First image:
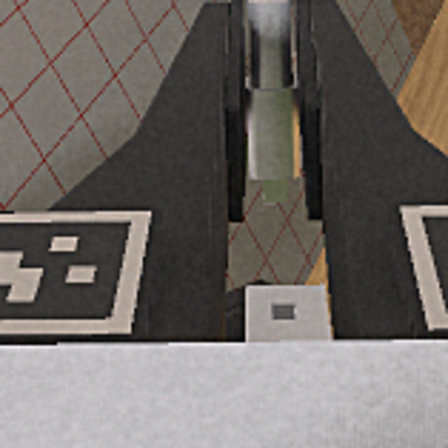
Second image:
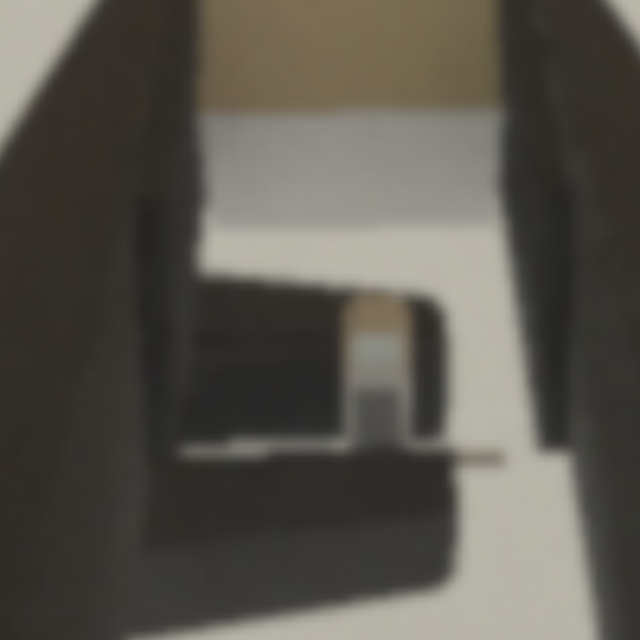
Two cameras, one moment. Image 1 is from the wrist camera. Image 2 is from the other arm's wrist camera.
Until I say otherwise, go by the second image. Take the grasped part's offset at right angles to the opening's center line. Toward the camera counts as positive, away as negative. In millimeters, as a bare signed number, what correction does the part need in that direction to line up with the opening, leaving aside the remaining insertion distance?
-1
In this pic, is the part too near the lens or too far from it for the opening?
Too near
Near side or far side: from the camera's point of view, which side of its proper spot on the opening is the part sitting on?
Near side
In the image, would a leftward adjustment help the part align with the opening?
No
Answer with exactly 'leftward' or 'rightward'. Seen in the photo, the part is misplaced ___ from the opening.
leftward
